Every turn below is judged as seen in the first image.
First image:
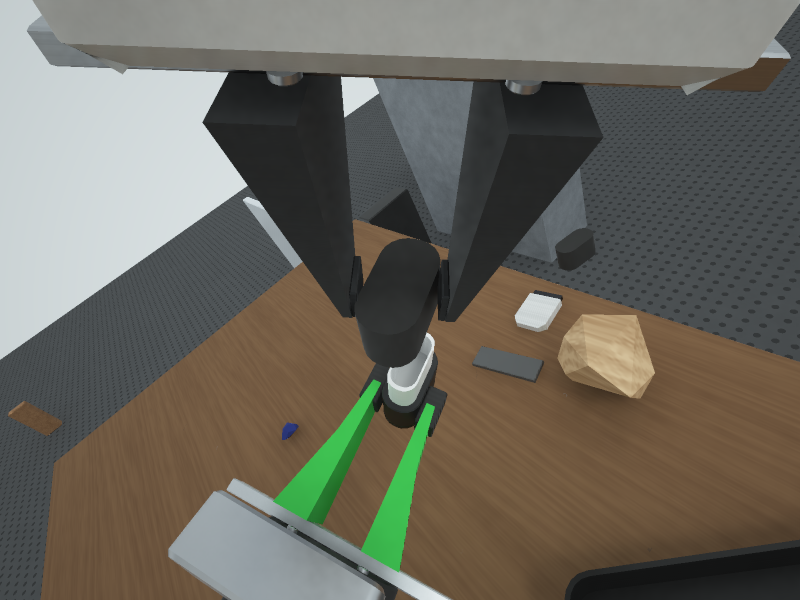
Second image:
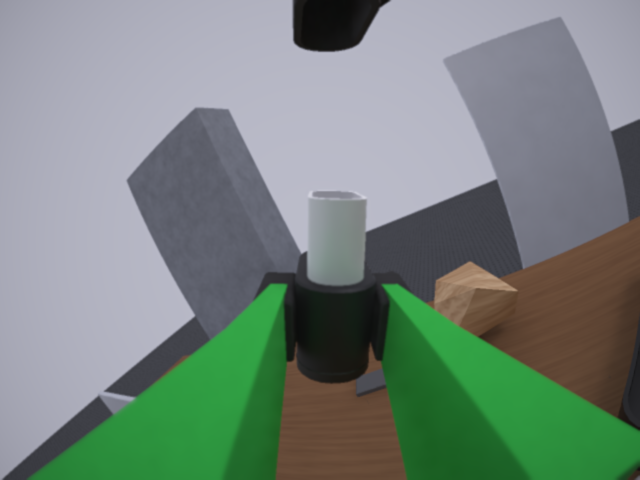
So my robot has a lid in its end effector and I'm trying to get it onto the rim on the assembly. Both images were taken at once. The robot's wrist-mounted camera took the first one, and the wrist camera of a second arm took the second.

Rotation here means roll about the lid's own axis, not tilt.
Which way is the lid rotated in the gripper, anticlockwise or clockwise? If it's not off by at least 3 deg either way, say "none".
clockwise
